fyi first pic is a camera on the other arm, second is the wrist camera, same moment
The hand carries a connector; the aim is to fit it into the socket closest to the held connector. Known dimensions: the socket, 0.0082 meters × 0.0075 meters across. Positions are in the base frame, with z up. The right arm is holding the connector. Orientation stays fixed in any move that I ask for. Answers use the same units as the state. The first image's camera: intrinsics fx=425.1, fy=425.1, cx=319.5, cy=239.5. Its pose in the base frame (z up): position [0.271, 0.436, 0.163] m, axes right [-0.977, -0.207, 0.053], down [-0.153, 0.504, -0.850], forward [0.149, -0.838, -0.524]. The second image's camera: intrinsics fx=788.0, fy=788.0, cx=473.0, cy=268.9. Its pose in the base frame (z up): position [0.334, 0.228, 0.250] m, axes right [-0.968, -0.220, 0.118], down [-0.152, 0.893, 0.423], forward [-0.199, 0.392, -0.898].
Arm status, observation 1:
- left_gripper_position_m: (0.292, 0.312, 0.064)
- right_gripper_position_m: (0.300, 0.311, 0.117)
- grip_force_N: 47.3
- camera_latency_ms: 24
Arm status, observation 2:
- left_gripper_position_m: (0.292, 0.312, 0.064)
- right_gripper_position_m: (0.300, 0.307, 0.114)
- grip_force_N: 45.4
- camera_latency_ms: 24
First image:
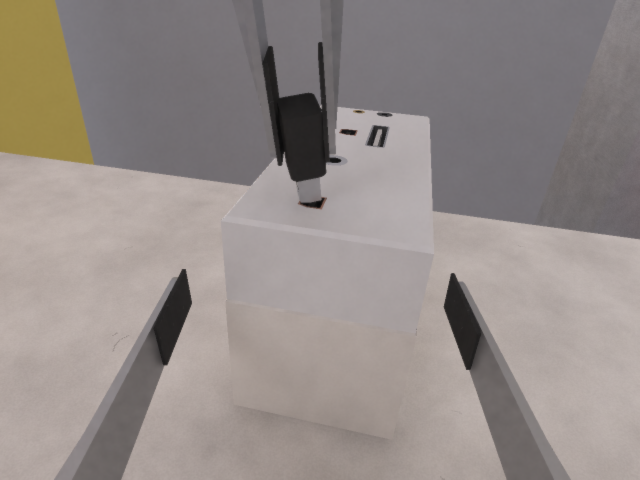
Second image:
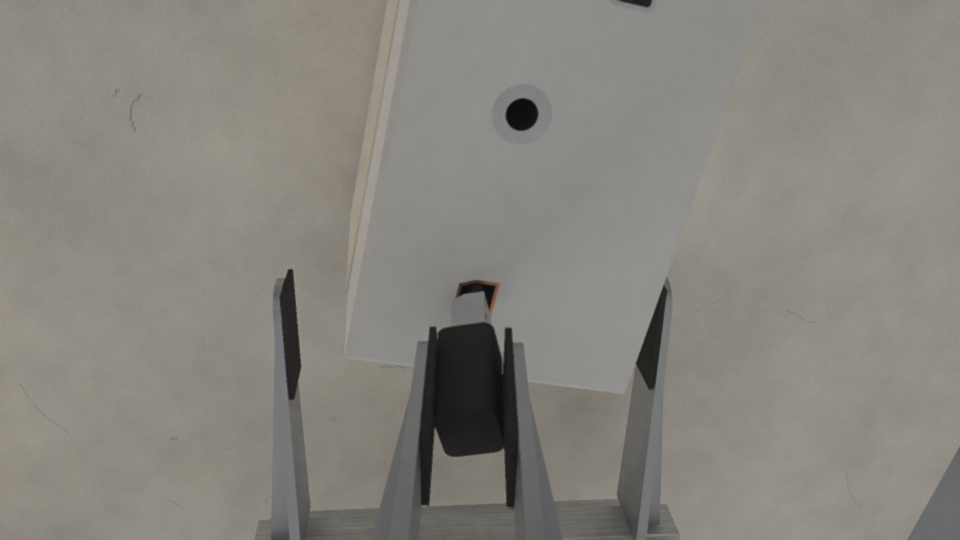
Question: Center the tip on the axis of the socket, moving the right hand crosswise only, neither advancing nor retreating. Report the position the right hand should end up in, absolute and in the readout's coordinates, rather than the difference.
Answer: (0.299, 0.306, 0.114)
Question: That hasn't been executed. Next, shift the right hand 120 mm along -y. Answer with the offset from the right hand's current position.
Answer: (0.000, -0.120, 0.000)
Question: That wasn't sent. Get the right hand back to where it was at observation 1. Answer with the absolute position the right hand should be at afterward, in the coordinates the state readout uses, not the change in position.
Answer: (0.300, 0.311, 0.117)
